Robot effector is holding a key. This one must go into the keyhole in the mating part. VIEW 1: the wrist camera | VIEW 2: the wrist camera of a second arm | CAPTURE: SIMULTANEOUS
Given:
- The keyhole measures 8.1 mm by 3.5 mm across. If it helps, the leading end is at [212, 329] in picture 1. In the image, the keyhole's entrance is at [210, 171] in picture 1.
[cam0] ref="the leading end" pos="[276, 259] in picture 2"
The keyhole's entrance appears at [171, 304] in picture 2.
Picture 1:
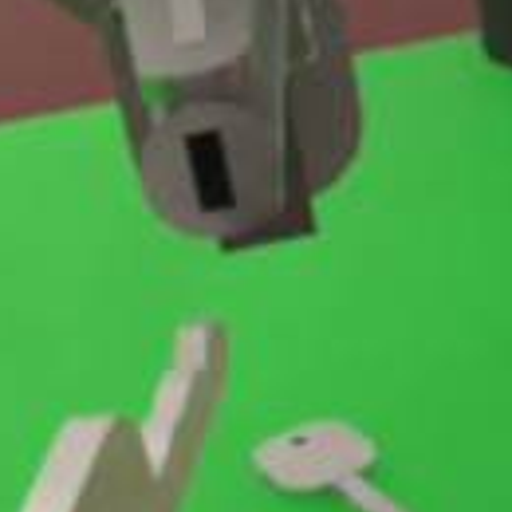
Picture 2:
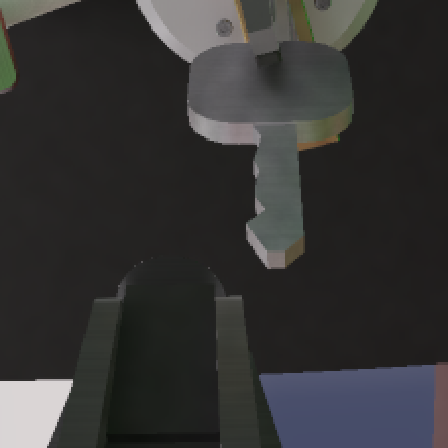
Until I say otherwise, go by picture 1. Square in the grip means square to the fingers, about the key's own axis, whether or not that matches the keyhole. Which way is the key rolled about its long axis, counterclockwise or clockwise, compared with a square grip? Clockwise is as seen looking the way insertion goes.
Counterclockwise

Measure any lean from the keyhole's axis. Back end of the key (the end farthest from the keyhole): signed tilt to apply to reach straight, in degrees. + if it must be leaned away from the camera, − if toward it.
-5°

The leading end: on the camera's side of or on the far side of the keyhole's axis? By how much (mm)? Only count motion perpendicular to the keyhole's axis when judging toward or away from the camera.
Far side, 13.3 mm

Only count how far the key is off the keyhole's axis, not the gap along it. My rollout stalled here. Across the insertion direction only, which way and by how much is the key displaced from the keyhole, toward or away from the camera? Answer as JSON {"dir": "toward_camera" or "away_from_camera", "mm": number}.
{"dir": "away_from_camera", "mm": 13.3}

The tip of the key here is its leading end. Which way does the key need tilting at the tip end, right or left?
Left

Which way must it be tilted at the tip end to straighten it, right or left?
left
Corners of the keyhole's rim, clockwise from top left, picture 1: [182, 134], [219, 126], [237, 206], [200, 214]
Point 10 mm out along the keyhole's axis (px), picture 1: [213, 211]
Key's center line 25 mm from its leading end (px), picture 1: [152, 482]
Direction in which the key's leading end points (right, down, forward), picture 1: [0.22, -0.49, 0.84]
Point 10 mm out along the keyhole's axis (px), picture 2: [173, 267]
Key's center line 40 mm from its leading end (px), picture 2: [270, 96]
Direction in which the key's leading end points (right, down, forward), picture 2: [0.00, 0.55, -0.84]
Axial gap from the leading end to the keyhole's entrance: 6.0 mm
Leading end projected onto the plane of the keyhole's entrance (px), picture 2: [279, 282]
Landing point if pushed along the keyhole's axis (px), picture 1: [210, 302]

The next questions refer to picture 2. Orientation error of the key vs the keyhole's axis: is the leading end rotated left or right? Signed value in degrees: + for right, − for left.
-3

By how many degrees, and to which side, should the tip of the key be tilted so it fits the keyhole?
3° to the right

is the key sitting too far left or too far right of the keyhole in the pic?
too far right

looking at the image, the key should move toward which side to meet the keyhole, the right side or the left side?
the left side
